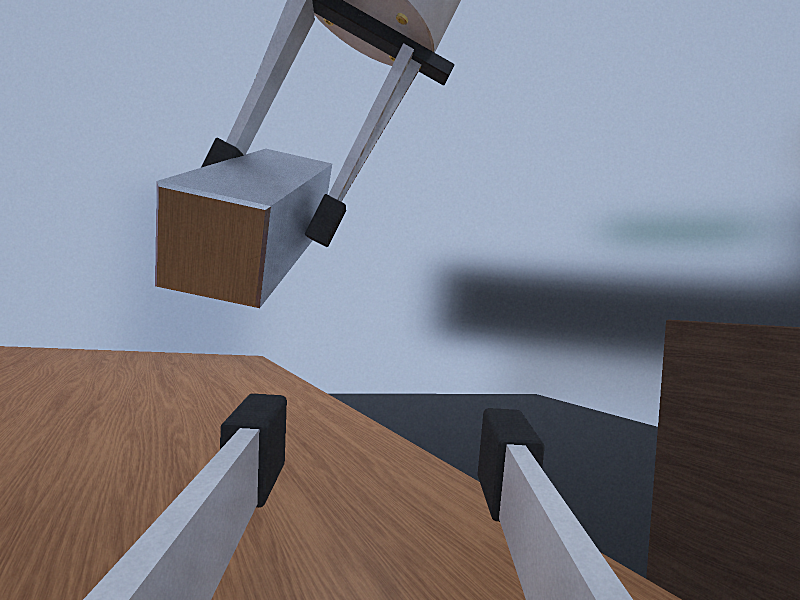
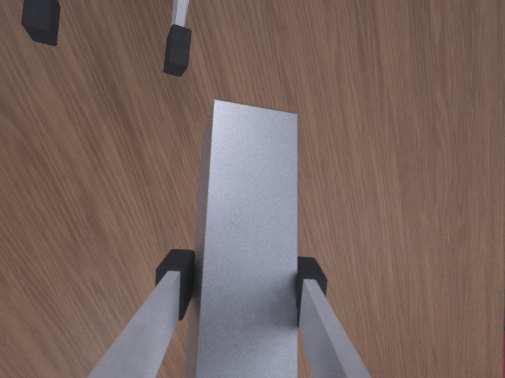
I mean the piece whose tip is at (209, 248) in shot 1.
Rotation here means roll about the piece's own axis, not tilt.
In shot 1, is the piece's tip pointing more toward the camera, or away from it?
toward

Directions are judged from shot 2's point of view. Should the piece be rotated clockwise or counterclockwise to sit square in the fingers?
counterclockwise
